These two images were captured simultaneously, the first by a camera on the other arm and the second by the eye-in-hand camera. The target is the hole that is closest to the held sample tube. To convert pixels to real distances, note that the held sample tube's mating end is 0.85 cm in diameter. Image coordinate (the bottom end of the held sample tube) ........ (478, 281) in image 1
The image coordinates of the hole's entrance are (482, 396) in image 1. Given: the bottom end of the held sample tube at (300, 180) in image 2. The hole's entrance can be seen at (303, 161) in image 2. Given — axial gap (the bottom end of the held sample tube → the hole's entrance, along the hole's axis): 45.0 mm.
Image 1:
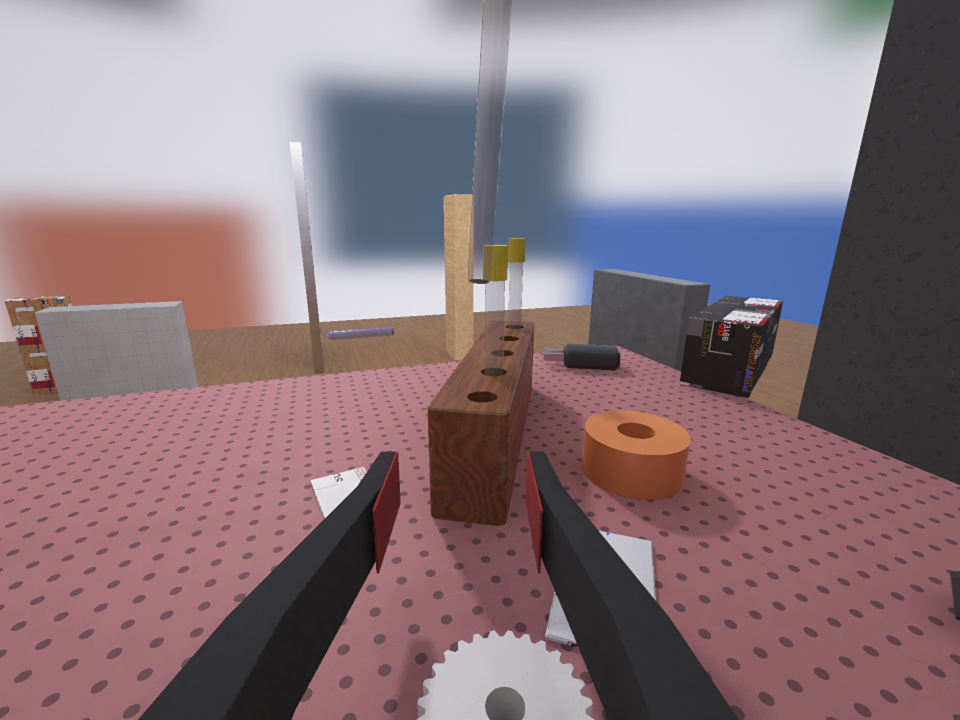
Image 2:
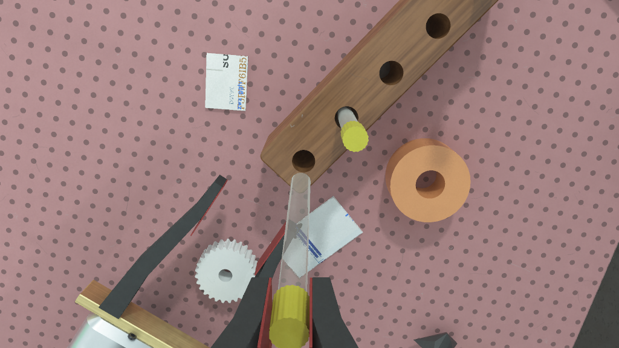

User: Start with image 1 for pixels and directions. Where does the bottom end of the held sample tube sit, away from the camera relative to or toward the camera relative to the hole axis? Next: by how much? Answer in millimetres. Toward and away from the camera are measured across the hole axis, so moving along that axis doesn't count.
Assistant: away, 1.2 mm
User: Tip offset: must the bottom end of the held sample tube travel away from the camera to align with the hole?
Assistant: no
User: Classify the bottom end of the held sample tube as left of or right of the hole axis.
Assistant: left
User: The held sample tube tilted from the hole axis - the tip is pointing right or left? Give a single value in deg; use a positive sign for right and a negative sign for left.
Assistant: -4
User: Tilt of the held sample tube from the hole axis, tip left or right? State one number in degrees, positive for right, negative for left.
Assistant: -4
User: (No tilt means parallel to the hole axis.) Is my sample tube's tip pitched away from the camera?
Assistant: Yes.
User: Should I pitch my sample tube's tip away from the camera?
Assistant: No.
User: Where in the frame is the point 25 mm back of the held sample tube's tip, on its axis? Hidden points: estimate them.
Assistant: (483, 210)
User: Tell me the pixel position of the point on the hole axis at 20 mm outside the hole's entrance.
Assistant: (482, 347)
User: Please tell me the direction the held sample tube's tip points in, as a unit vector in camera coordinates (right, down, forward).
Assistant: [-0.07, 0.91, 0.40]
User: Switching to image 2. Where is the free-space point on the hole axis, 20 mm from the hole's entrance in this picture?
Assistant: (303, 170)
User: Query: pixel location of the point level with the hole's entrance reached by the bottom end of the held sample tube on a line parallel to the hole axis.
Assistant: (302, 157)
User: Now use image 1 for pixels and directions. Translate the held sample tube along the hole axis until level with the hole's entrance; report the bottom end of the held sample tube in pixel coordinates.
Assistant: (478, 395)
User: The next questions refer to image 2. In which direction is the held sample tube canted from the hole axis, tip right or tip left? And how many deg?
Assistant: right, 1°
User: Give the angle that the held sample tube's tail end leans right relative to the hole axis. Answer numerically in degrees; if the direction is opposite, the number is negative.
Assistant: -1
